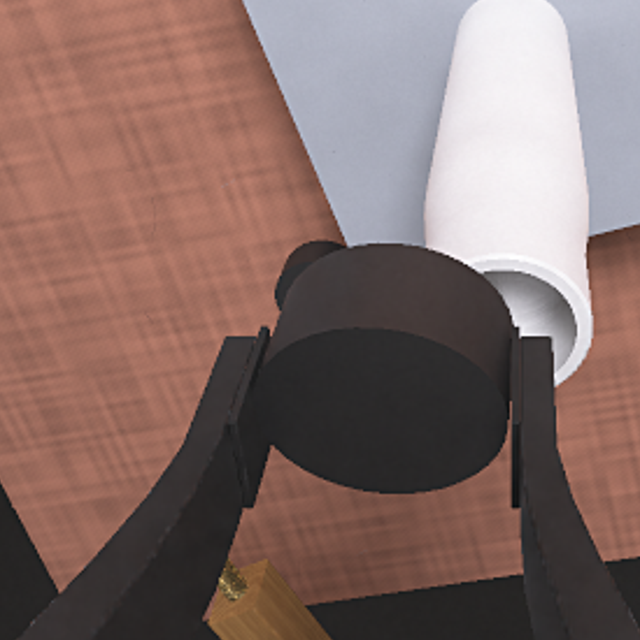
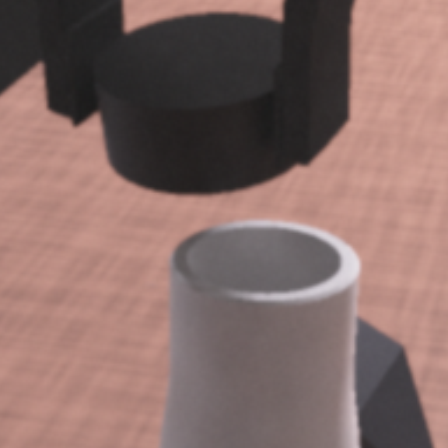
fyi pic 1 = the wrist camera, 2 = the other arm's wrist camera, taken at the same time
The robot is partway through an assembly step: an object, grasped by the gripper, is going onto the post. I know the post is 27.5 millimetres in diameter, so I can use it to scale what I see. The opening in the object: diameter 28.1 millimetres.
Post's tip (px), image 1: (503, 331)
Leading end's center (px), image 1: (399, 327)
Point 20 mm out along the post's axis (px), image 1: (500, 433)
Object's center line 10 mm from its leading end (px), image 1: (386, 389)
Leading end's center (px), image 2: (211, 142)
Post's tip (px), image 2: (264, 258)
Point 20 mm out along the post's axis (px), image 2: (268, 127)
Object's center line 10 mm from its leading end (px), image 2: (204, 81)
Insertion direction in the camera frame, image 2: [-0.04, 0.89, 0.45]
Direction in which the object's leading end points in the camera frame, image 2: [0.07, 0.82, 0.56]
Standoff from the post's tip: 11.6 mm
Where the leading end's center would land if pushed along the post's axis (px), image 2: (210, 213)
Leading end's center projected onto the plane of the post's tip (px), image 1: (409, 274)
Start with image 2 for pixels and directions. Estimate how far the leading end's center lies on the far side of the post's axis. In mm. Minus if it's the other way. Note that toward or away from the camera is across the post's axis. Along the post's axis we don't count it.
15.3
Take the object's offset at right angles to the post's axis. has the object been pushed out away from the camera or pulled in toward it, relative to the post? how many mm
pushed out away from the camera, 15.3 mm
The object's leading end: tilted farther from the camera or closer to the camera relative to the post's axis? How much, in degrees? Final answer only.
Farther, 8°
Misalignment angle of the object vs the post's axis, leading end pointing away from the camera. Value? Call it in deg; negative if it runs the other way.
8
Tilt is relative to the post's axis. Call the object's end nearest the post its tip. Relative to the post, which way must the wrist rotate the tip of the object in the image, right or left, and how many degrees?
Left, 6 degrees
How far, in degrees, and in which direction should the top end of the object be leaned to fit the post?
6° to the right
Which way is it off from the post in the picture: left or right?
Left
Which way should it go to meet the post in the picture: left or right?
Right
